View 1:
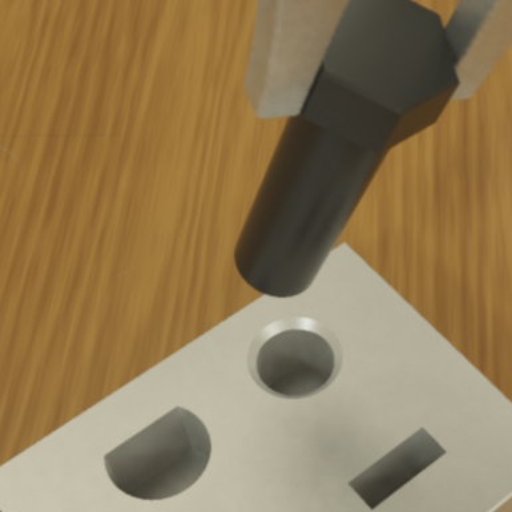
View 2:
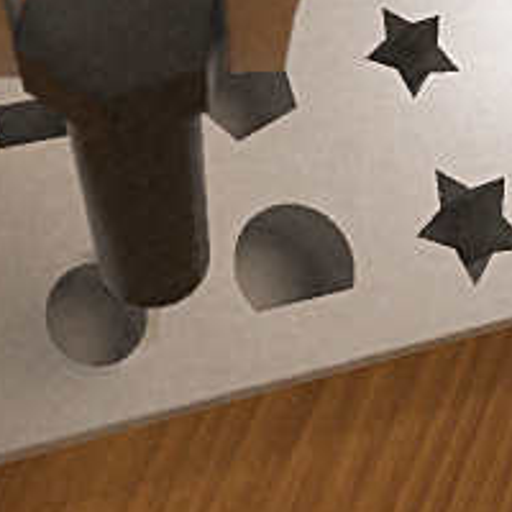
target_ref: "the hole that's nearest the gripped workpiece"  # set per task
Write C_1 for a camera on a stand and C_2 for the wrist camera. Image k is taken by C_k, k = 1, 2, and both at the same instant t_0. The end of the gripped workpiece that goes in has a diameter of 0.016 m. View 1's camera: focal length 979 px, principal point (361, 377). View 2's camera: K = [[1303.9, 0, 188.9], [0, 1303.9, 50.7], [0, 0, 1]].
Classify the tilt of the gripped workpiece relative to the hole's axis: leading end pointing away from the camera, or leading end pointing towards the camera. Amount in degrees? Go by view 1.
9° away
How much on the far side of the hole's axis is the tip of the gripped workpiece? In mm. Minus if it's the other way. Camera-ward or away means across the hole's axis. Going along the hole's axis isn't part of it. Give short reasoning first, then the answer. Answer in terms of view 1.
View 1: leading end at (273, 265), hole at (294, 357)
View 2: leading end at (154, 262), hole at (98, 312)
Let g be the gap along the axis, d the offset away from view 1's camera, and s the offset to the right in view 1
s ≈ -1.7 mm
In view 1 it looks 17.7 mm out along the axis: 0.53 g + 0.84 d + 0.01 s = 17.7
In view 2 it looks 10.4 mm out along the axis: 0.25 g - 0.87 d - 0.43 s = 10.4
Solving: g = 35.1 mm, d = -1.0 mm
=> -1.0
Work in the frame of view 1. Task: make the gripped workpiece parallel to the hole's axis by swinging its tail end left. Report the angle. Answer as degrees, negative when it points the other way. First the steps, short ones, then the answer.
Leading end at (273, 265)
50 mm back along its center line: (359, 92)
If it were straight, that would be at (242, 53)
The difference has a component of 109.9 px right
At about 6.93 px/mm, that's 109.9 / 6.93 = 15.9 mm
Its tail end leans asin(15.9 / 50) = 19° that way, so its leading end points left
=> 19
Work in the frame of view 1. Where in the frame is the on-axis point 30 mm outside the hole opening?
(283, 274)
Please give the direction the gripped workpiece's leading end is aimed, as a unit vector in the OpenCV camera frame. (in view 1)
[-0.32, 0.40, 0.86]
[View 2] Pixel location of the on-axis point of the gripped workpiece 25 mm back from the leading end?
(142, 174)
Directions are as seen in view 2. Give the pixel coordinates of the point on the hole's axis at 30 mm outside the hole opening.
(134, 272)
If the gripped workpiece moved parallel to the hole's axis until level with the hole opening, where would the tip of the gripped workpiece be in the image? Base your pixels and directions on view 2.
(110, 308)
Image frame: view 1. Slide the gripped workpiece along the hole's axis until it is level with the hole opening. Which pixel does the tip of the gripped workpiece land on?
(287, 362)
